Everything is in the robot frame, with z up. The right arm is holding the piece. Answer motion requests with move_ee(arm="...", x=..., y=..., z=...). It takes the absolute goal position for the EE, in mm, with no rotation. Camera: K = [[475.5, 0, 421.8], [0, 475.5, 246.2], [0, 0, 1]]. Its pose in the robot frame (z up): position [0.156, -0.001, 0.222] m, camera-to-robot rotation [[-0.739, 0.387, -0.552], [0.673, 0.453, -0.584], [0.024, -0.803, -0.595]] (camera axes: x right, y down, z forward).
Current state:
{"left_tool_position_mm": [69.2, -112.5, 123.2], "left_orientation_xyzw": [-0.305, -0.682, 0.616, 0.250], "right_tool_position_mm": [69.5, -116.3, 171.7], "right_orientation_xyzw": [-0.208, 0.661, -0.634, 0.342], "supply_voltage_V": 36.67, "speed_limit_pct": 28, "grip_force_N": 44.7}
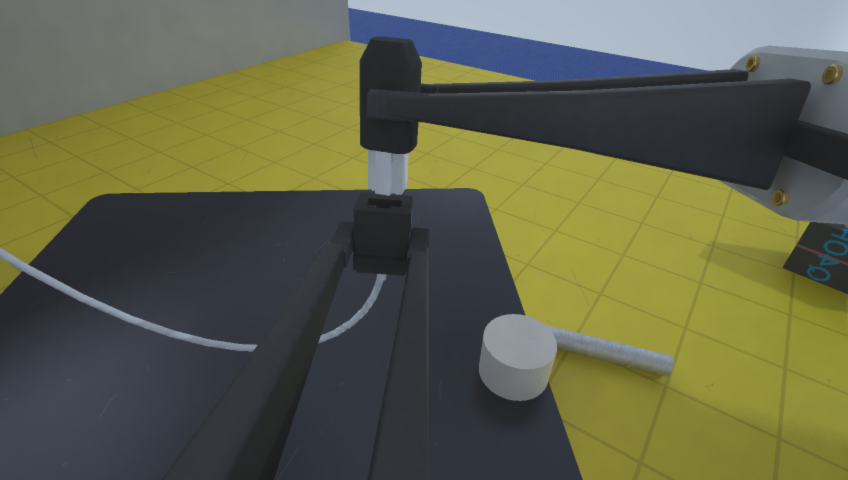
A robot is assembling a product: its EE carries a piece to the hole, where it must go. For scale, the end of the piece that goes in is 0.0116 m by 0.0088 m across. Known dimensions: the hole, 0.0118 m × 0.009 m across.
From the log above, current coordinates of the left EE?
[69.2, -112.5, 123.2]

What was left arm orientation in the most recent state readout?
[-0.305, -0.682, 0.616, 0.250]
